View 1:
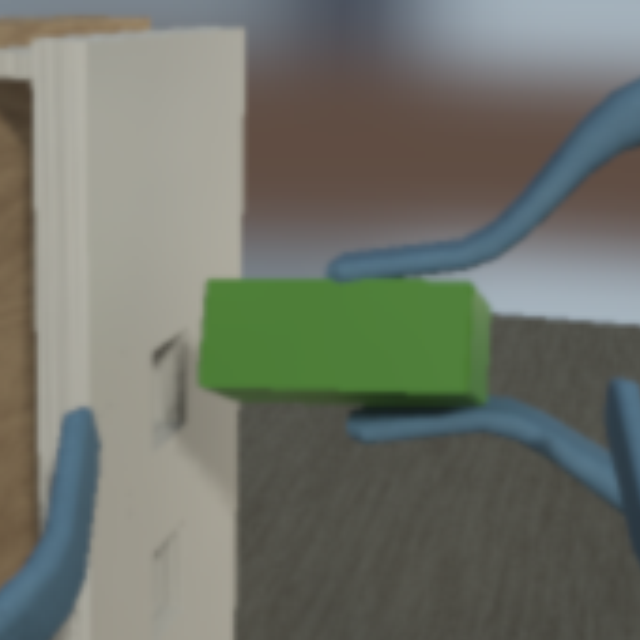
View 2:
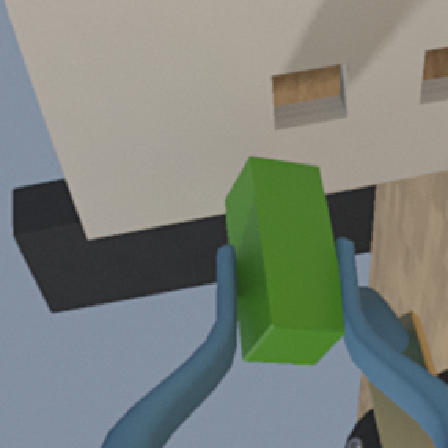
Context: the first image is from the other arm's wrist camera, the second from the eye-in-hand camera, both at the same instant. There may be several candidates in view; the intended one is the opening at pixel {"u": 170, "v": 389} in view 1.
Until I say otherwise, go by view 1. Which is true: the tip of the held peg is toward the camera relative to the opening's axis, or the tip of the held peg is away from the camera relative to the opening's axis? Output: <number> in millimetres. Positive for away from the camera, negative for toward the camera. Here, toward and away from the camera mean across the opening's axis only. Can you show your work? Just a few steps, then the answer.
View 1: leading end at (218, 341), opening at (170, 389)
View 2: leading end at (270, 181), opening at (311, 97)
Let g be the gap along the axis, d the offset away from view 1's camera, and s the offset downward in view 1
s ≈ -7.4 mm
In view 1 it looks 5.9 mm out along the axis: 0.95 g + 0.31 d + 0.01 s = 5.9
In view 2 it looks 13.2 mm out along the axis: 0.72 g - 0.61 d + 0.34 s = 13.2
Solving: g = 10.6 mm, d = -13.2 mm
So: -13.2
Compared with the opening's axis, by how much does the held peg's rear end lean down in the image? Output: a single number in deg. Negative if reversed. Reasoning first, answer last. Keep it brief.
Leading end at (218, 341)
30 mm back along its center line: (431, 345)
If it were straight, that would be at (434, 361)
The difference has a component of 14.7 px up in the image
At about 7.52 px/mm, that's 14.7 / 7.52 = 2.0 mm
Its rear end leans asin(2.0 / 30) = 4° that way, so its leading end points down in the image
So: -4
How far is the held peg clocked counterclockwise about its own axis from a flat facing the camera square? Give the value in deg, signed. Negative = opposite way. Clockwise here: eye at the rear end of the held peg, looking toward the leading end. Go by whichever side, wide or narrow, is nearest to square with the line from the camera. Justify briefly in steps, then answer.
Across its leading end, its midline runs from (214, 390) to (222, 293)
Square to the camera, that would run from (217, 391) to (219, 292)
So it's rolled about 10° clockwise
So: -10
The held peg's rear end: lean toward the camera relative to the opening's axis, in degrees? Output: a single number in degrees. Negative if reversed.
5
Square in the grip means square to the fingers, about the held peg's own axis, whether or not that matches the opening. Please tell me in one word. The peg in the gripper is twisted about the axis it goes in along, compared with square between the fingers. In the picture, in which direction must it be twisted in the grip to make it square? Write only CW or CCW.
CCW
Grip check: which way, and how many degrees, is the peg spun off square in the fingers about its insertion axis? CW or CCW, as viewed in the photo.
CW 24°
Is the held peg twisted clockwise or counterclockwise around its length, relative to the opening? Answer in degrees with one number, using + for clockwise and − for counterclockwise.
24
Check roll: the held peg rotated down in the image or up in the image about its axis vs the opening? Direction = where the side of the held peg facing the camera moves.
Up
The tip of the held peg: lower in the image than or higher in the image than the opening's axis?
Higher
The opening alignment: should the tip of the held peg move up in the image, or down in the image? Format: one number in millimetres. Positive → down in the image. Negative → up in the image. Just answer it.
7.4
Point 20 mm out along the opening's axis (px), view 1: (300, 401)
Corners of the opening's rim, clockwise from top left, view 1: (152, 352), (187, 326), (186, 423), (152, 454)
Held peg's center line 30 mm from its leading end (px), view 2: (290, 315)
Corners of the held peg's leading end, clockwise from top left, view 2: (250, 155), (315, 165), (289, 204), (227, 196)
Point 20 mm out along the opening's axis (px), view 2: (336, 172)
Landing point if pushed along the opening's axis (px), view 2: (260, 143)
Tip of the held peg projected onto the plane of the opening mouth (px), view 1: (146, 335)
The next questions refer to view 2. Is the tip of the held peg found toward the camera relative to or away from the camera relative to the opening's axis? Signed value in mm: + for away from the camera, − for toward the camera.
8.7
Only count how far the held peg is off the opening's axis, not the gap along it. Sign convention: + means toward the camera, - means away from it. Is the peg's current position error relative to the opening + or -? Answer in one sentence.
The error is -.
